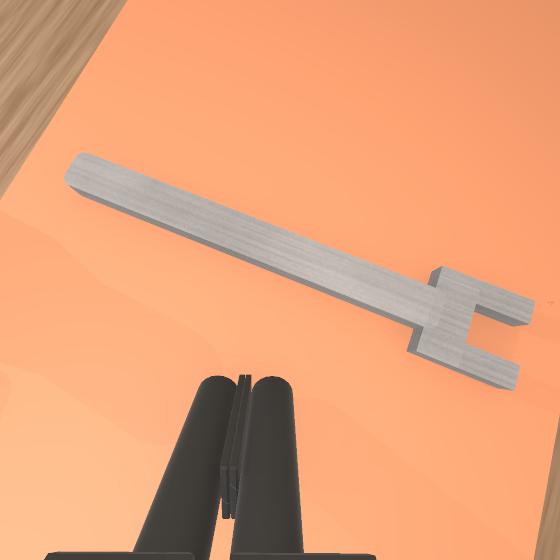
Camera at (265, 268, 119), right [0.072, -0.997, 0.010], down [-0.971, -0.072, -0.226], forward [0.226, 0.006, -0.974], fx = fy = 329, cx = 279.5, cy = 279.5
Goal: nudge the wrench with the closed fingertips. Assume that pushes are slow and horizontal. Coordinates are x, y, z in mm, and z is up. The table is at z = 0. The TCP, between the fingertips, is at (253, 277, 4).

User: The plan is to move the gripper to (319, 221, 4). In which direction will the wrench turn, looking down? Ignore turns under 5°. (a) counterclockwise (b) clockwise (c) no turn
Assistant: a
